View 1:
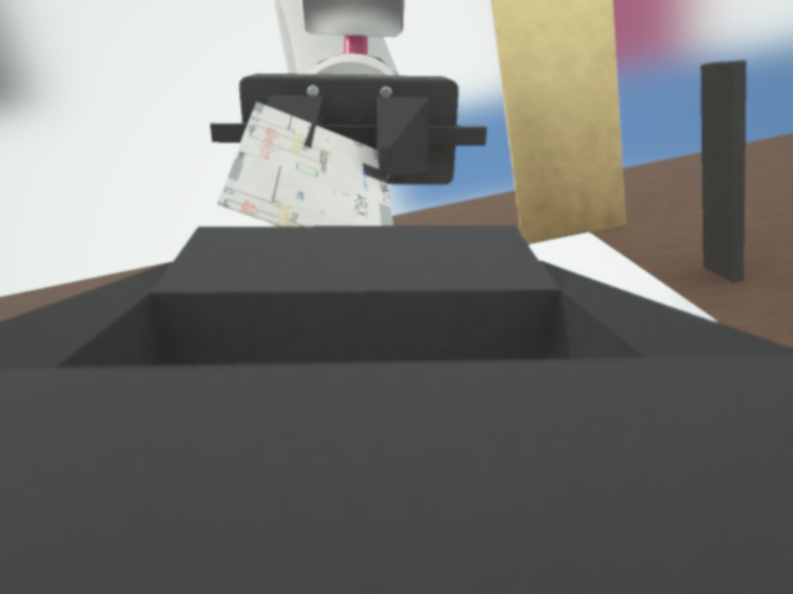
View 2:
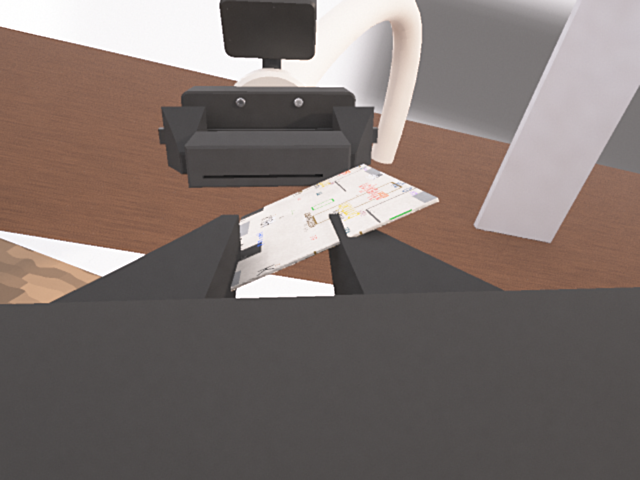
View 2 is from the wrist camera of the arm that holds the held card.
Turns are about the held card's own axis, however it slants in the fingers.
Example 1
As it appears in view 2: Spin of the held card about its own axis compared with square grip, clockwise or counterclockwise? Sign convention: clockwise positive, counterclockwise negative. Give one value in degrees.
-23
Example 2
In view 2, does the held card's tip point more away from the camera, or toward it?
Away
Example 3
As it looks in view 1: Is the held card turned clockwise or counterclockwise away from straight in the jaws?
Clockwise
